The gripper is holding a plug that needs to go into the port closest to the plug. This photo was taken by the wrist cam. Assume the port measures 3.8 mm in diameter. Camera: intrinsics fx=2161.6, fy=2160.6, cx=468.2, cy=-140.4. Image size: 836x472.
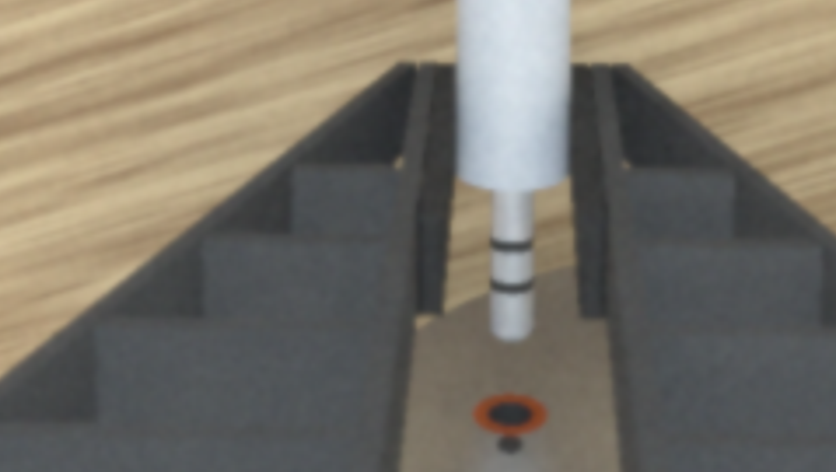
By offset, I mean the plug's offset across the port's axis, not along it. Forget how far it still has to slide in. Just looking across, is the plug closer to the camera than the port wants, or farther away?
farther away

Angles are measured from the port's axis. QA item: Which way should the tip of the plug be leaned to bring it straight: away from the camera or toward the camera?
The tip should be leaned 6° away from the camera.

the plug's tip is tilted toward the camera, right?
yes

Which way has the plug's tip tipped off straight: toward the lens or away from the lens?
Toward the lens, by 6°.
